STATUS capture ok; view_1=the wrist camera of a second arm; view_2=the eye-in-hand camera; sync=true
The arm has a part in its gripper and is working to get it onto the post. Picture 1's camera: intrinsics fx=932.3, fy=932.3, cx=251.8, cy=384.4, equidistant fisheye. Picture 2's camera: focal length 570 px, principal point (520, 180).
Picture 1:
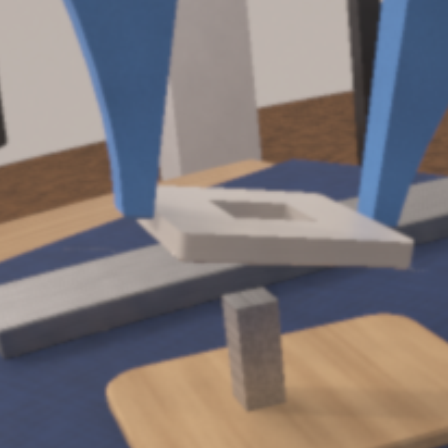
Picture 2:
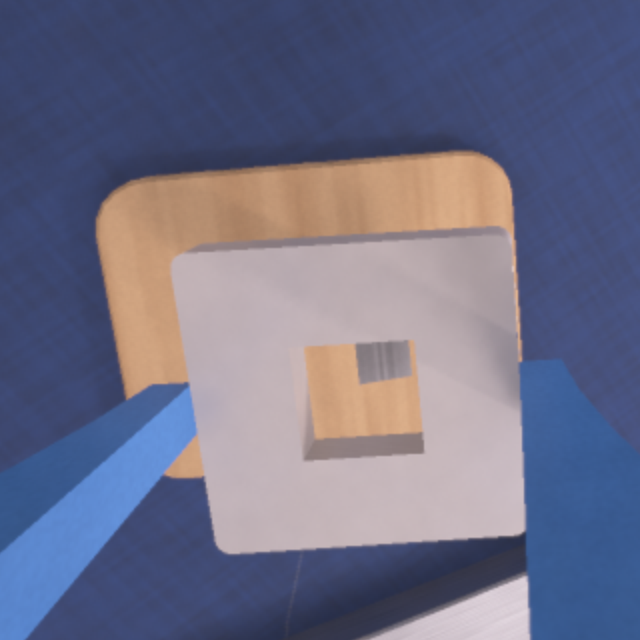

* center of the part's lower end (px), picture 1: (258, 235)
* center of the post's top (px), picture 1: (249, 298)
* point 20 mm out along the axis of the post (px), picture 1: (240, 201)
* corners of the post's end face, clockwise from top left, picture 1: (222, 295), (262, 287), (278, 300), (236, 309)
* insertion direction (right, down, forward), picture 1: [0.09, 0.90, 0.43]
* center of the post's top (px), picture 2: (383, 356)
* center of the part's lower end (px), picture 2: (366, 382)
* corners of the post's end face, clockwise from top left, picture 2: (353, 335), (407, 327), (412, 375), (359, 384)
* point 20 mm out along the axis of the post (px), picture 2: (384, 422)
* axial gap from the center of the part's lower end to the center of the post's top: 13.4 mm
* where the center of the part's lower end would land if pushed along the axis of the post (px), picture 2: (368, 343)
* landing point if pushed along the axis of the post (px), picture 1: (264, 299)
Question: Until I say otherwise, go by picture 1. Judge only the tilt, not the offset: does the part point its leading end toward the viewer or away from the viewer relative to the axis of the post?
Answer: toward
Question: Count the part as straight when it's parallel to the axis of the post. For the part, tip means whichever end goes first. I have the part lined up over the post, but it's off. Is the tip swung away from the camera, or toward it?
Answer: Toward the camera.
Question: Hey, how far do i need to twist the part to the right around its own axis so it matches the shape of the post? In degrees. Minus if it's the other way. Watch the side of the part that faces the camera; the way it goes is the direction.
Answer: 0
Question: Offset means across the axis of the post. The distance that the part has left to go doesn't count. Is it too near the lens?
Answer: Yes
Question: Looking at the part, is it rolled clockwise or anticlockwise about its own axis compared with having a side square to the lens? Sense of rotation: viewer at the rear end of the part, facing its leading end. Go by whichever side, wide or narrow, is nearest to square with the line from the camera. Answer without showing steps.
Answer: anticlockwise
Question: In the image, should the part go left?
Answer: Yes
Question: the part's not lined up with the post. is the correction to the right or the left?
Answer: to the left
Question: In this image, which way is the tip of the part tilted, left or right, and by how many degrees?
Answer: Left, 12 degrees
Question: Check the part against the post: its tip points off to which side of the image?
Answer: Left
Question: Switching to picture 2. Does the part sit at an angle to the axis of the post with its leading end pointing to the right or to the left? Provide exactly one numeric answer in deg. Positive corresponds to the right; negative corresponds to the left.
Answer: 12
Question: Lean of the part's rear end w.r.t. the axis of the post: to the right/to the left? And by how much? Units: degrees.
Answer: left, 12°
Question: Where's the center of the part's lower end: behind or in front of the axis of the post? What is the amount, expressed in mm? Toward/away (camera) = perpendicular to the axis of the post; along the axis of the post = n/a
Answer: in front, 2.4 mm
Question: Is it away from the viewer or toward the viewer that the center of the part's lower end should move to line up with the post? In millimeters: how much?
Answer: away, 2.4 mm
